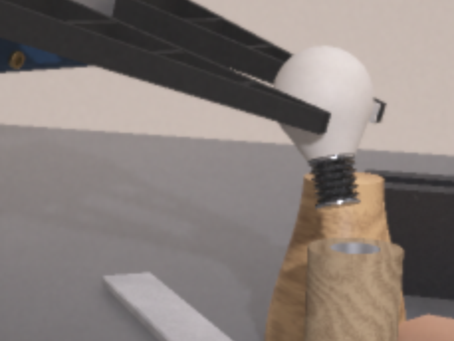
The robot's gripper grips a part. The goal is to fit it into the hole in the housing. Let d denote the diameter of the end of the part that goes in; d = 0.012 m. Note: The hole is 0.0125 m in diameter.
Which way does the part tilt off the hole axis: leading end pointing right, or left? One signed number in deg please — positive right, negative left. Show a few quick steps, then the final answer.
Leading end at (338, 206)
30 mm back along its center line: (321, 85)
If it were straight, that would be at (343, 83)
The difference has a component of 23.2 px left
At about 4.12 px/mm, that's 23.2 / 4.12 = 5.6 mm
Its tail end leans asin(5.6 / 30) = 11° that way, so its leading end points right
Answer: 11
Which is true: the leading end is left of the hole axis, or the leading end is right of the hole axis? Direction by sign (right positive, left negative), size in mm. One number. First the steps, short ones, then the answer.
Leading end at (338, 206), hole at (355, 248)
Gap along the axis ≈ 9.9 mm
Pushed straight in, it lands at (336, 245)
Its miss has a component of 19.4 px left
Scale that way ≈ 4.04 px/mm
Offset = 19.4 / 4.04 = 4.8 mm
Answer: -4.8
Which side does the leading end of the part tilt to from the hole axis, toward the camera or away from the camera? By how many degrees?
toward, 15°
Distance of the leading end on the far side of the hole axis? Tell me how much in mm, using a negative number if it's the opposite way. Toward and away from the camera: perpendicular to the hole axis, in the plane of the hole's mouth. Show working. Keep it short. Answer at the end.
Leading end at (338, 206), hole at (355, 248)
Gap along the axis ≈ 9.9 mm
Pushed straight in, it lands at (336, 245)
Its miss has a component of 1.9 px away from the camera
Scale that way ≈ 0.91 px/mm
Offset = 1.9 / 0.91 = 2.1 mm
Answer: 2.1
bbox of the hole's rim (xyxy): [330, 242, 380, 254]
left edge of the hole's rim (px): (330, 247)
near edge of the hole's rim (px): (355, 254)
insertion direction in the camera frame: [-0.03, 0.96, 0.26]
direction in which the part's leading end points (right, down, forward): [0.14, 0.99, -0.01]
